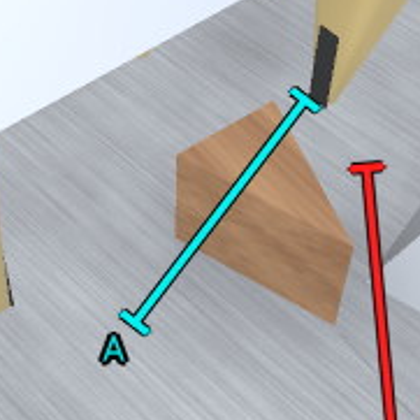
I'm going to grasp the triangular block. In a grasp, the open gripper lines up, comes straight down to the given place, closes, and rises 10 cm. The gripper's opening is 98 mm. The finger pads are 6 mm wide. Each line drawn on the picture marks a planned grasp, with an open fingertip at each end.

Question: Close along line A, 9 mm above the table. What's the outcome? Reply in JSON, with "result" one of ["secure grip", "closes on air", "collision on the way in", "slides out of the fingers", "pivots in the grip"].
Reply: {"result": "secure grip"}
